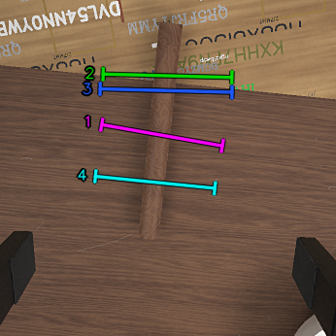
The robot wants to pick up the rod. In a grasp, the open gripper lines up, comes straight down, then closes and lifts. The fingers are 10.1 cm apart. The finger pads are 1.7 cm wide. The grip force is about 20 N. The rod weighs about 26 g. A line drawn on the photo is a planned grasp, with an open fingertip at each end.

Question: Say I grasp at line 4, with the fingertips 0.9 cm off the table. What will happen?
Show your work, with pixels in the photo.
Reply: Open fingertips: [95, 176] and [214, 188]
Way in: clear.
The fingers overlap it by 0.9 cm from their tips.
Width at the pads: 1.7 cm
Once gripped, the pads press on it about 5° from head-on.
Weight: about 26 g
Center of mass: [158, 137], 4.0 cm horizontally from the middle of where it's gripped
The pads can hold that.
Answer: It's held firmly, and lifts cleanly.
